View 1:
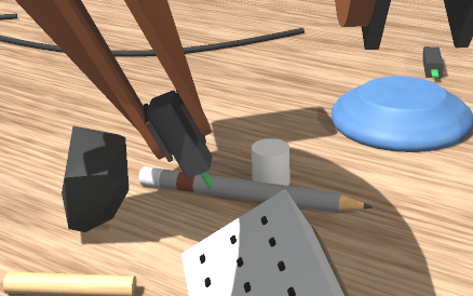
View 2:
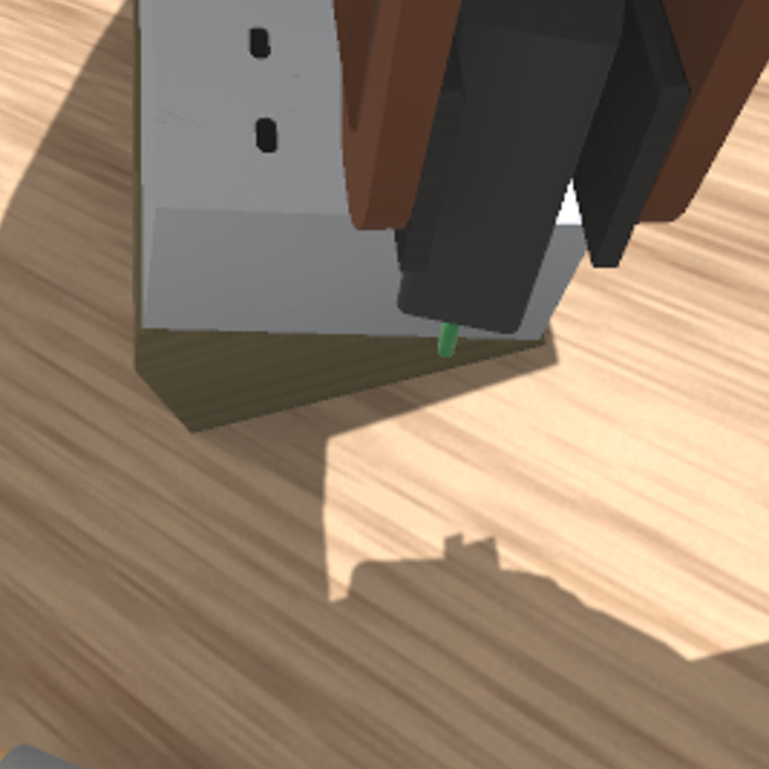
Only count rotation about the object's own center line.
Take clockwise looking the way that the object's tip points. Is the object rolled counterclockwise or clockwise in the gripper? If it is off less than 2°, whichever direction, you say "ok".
clockwise

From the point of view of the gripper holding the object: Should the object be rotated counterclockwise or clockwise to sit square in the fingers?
counterclockwise
